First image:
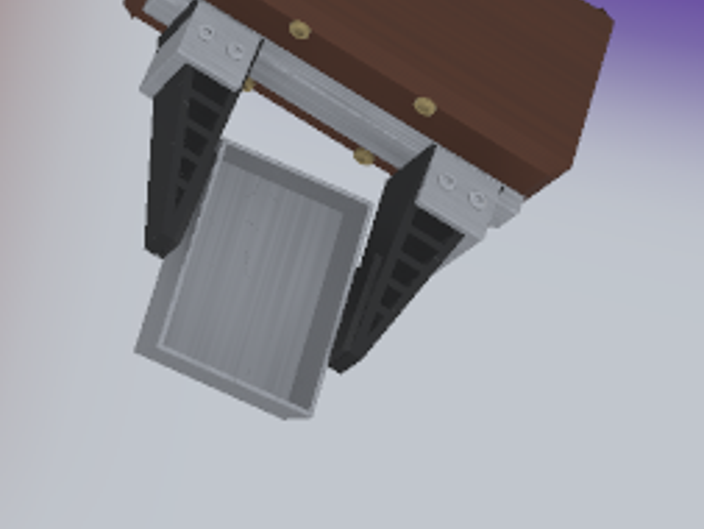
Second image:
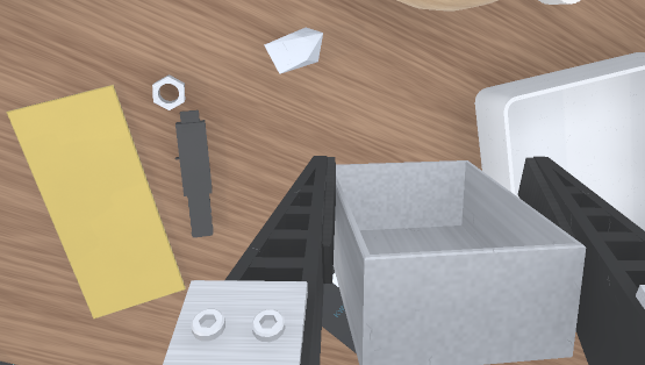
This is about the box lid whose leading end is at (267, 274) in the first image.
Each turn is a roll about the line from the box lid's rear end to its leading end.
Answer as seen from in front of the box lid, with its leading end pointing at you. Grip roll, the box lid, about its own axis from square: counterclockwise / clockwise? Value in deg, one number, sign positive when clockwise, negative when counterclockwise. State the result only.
-9
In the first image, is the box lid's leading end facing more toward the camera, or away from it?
toward
